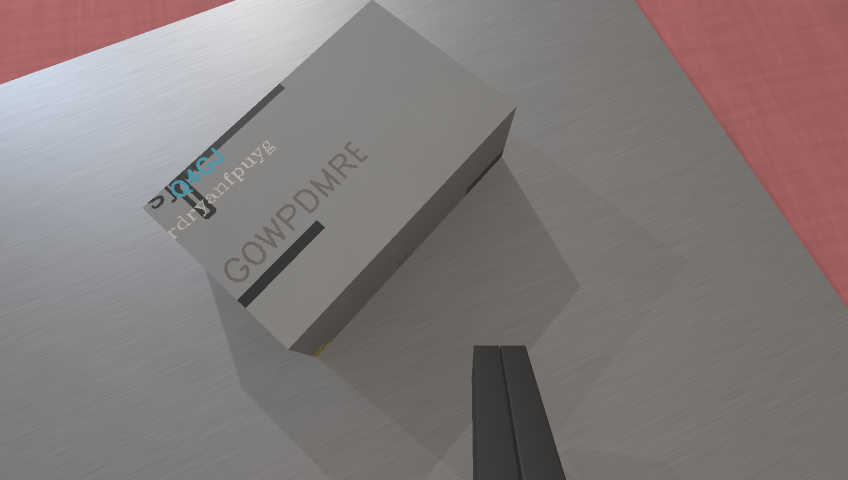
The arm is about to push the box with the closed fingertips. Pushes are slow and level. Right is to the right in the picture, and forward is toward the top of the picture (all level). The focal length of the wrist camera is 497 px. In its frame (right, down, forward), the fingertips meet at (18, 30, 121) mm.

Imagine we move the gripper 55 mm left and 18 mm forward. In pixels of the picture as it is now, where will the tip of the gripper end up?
(278, 290)

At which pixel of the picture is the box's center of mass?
(344, 179)

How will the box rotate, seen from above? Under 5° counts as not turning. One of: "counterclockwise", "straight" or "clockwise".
clockwise
